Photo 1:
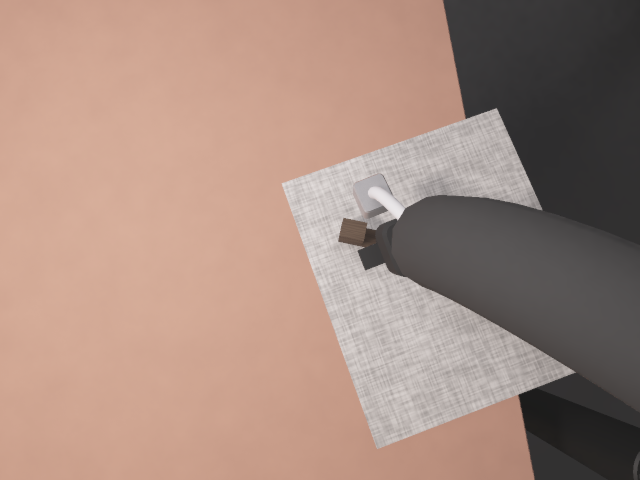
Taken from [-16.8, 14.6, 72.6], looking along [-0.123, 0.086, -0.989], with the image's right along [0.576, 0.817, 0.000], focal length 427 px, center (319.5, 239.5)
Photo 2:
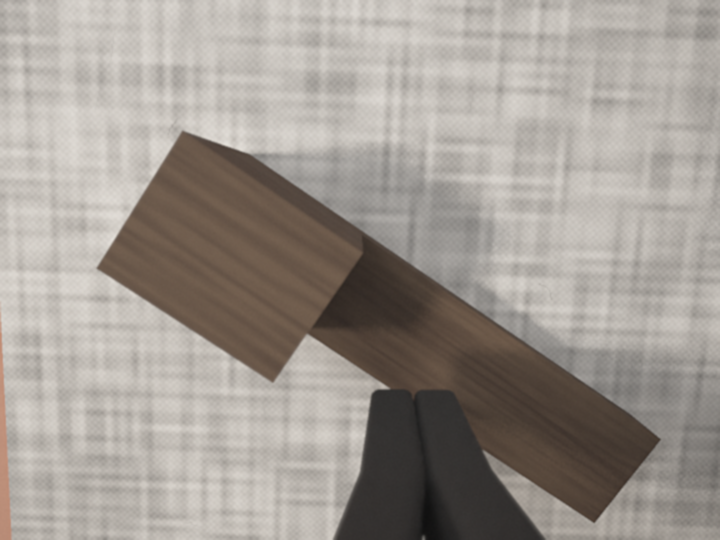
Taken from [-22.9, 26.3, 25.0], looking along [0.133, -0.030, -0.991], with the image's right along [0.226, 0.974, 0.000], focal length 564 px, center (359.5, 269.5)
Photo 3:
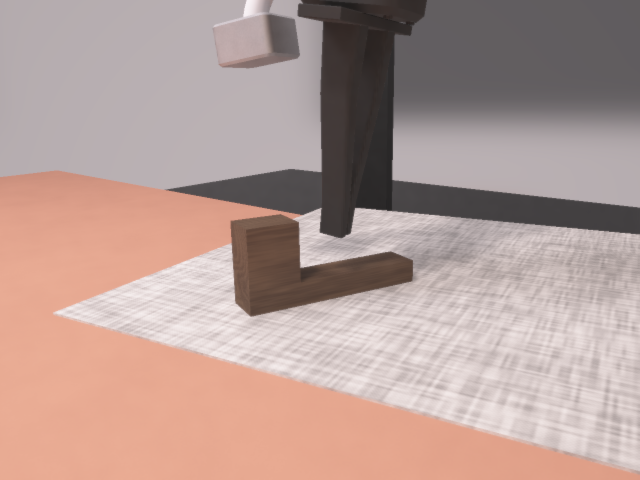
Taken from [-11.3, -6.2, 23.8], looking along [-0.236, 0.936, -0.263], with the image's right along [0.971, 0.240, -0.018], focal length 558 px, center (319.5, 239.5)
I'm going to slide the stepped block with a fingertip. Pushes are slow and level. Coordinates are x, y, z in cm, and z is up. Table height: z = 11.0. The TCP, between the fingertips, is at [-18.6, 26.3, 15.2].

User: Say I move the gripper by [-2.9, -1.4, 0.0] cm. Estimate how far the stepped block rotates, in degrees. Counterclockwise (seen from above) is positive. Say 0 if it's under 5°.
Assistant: 0

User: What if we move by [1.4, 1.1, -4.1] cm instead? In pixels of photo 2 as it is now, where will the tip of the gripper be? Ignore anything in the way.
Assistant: [451, 403]

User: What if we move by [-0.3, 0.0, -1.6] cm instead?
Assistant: [402, 383]

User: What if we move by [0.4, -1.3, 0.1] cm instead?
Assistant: [349, 466]
